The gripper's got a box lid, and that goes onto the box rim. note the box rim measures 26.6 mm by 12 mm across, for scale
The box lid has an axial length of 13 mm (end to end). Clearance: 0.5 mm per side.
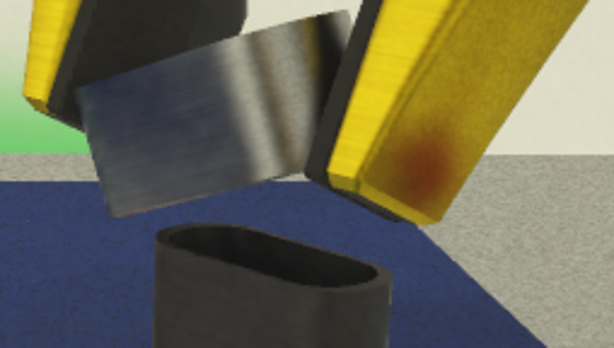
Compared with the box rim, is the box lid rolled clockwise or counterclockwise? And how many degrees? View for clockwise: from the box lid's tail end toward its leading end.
0°

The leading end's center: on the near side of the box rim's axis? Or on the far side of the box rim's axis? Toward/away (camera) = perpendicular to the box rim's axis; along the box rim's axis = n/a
far side

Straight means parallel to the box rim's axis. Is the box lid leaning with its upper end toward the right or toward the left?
Its upper end is leaning toward the left.

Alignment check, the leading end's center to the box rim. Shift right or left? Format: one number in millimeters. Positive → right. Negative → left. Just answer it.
3

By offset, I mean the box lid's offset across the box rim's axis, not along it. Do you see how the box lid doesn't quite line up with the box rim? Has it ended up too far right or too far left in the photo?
It's ended up too far left.

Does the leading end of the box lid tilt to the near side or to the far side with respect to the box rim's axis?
near side

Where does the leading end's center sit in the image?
(241, 184)

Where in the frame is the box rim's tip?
(270, 254)

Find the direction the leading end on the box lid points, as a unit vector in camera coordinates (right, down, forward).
[0.26, 0.95, 0.17]

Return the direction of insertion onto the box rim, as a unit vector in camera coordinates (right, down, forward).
[-0.05, 0.93, 0.37]

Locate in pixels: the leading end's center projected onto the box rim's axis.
(274, 191)

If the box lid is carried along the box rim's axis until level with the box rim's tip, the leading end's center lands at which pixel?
(238, 246)
